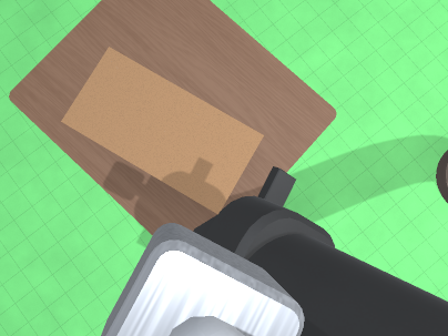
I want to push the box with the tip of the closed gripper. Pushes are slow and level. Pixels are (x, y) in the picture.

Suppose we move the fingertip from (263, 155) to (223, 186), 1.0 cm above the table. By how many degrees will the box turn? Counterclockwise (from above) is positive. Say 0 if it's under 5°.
-9
